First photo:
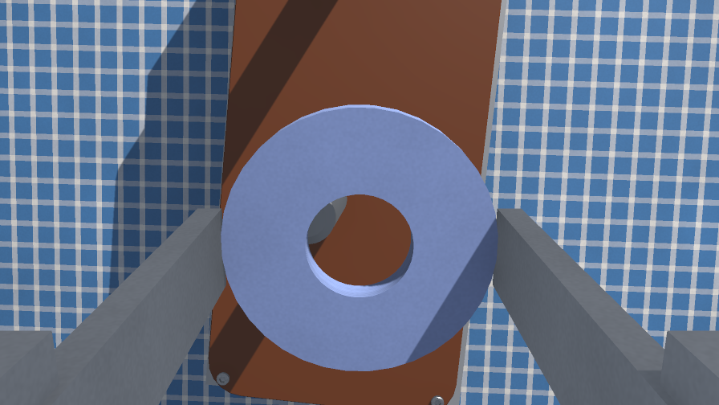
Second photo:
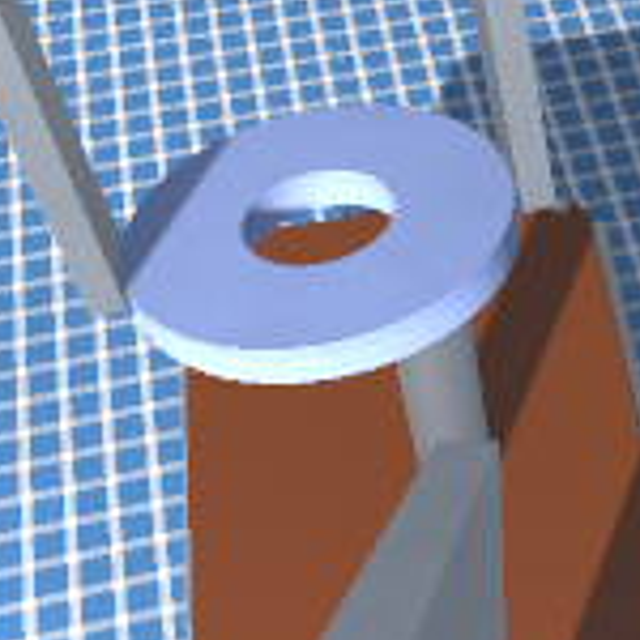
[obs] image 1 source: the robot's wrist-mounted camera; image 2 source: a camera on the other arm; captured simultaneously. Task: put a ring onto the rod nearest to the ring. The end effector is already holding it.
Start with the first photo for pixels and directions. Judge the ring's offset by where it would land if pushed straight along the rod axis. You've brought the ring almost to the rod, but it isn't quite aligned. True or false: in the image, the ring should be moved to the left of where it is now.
True

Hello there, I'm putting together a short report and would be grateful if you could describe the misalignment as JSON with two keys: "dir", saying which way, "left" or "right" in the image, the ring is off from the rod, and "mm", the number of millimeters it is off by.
{"dir": "right", "mm": 12.1}

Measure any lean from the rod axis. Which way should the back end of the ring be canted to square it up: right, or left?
It should be canted left.

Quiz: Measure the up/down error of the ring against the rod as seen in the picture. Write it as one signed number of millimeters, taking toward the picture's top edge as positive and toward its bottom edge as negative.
-3.6 mm

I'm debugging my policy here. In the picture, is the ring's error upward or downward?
Downward

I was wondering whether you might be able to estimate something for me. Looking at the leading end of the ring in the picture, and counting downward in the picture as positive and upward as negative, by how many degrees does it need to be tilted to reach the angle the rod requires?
+9.3°

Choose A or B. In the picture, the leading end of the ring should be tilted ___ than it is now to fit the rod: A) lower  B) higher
A

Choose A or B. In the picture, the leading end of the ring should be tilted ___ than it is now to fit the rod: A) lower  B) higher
A
